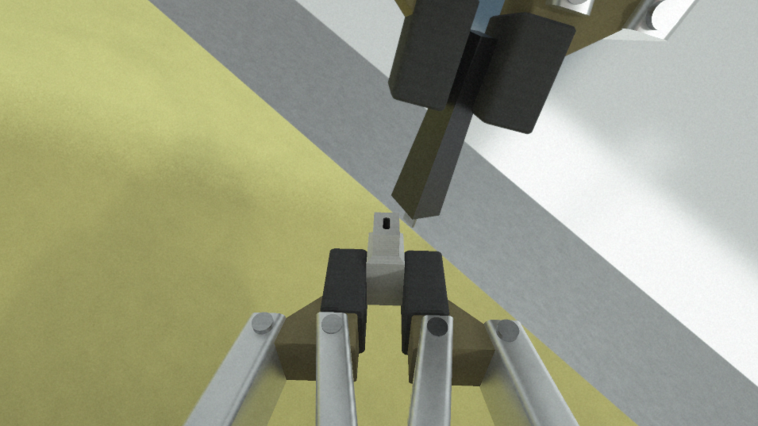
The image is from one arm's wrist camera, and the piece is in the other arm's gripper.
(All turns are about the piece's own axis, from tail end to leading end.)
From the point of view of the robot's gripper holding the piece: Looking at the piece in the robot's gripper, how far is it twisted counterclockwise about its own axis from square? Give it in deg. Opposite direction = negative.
+32
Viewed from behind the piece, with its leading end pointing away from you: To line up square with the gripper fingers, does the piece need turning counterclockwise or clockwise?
Clockwise
